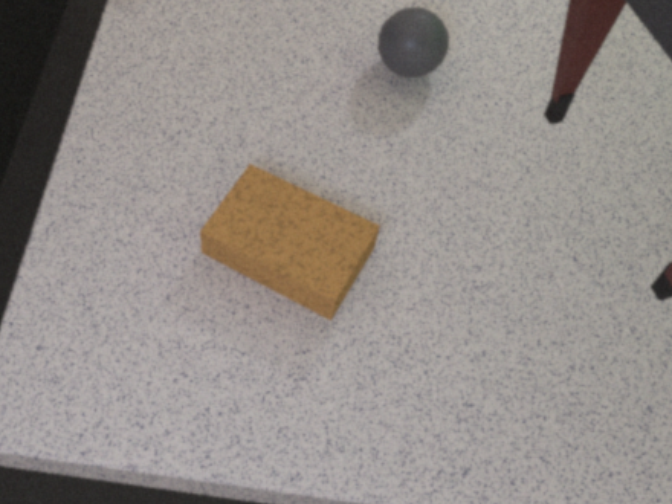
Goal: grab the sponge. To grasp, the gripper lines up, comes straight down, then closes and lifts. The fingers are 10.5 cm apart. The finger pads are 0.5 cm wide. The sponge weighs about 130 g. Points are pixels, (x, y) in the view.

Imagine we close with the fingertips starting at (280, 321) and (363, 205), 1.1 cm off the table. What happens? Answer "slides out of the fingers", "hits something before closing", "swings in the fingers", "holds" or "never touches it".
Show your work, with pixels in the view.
Way in: clear.
The fingers overlap it by 1.6 cm from their tips.
Width at the pads: 6.3 cm
Once gripped, the pads press on it head-on.
Weight: about 130 g
Center of mass: (289, 239), 2.7 cm horizontally from the middle of where it's gripped
The pads can hold that.
Answer: holds
